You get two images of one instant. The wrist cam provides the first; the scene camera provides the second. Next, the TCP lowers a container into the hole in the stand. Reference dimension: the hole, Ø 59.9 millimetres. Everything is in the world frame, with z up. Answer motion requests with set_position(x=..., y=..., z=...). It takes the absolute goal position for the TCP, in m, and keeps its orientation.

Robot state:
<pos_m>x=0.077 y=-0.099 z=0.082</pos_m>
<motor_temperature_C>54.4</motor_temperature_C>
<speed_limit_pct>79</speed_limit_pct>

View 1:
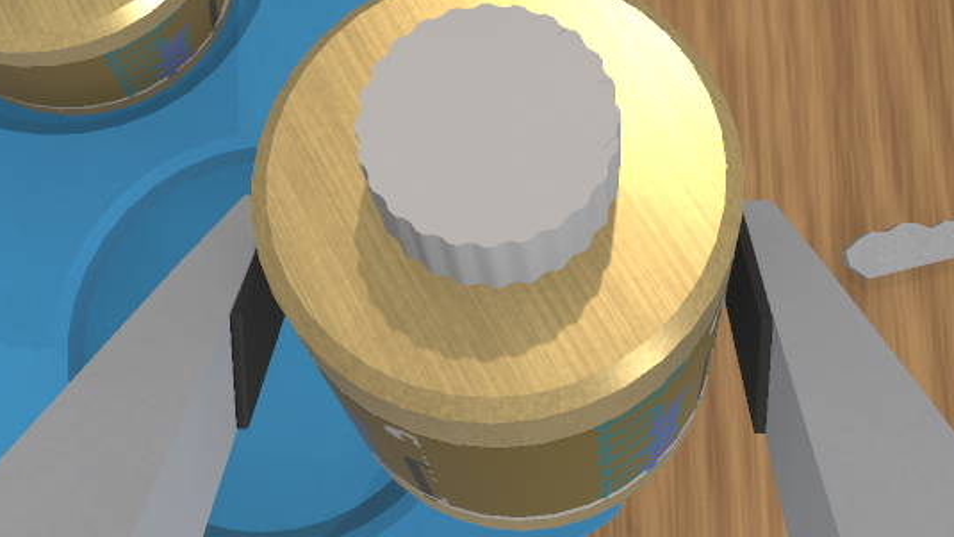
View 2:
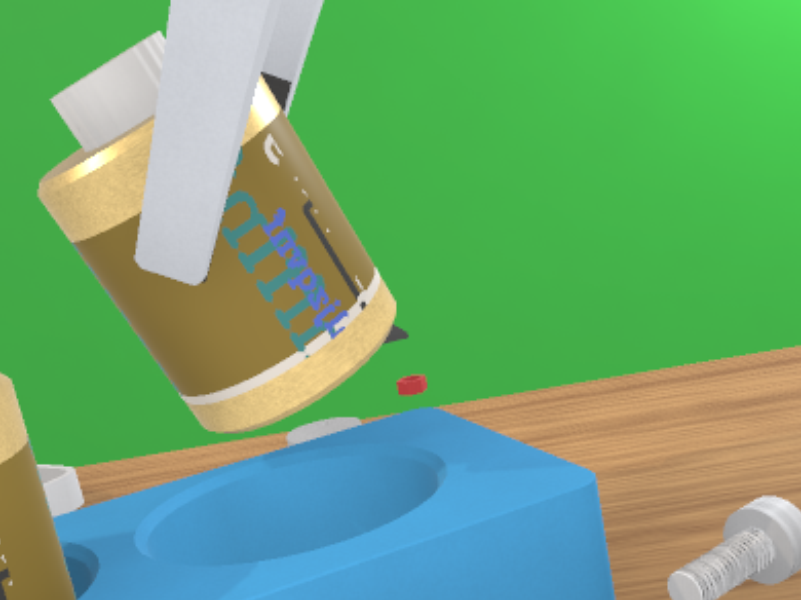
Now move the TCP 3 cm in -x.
set_position(x=0.047, y=-0.099, z=0.082)
